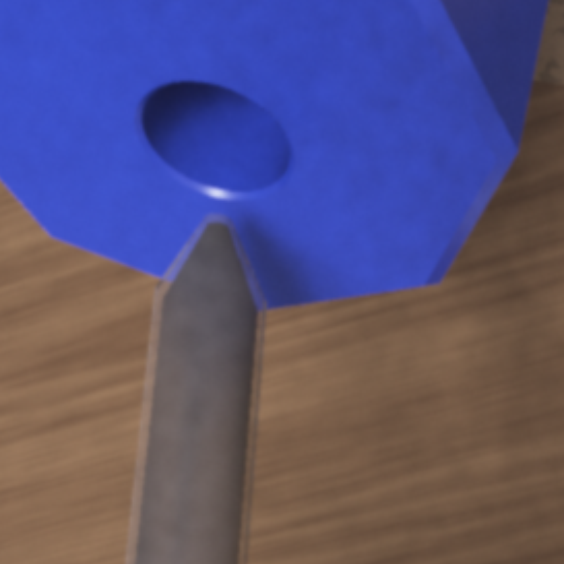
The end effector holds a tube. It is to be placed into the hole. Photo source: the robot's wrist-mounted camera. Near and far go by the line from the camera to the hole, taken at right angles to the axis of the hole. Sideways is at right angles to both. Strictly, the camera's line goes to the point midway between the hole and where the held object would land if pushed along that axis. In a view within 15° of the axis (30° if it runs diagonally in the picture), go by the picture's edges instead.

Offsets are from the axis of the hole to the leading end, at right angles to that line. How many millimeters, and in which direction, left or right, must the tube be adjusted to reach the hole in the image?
2.4 mm, left
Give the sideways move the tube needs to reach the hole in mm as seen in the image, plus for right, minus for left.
-2.4 mm
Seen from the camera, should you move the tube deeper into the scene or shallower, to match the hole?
Shallower
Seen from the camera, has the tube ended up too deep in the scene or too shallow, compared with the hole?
Too deep
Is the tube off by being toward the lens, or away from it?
Away from the lens, 4.5 mm.
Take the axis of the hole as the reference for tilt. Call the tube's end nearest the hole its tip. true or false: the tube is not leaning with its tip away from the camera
true
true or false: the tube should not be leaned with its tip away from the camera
false
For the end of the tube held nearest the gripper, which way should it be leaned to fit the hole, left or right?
left
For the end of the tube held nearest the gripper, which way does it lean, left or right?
right
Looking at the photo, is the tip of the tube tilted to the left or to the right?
To the left.
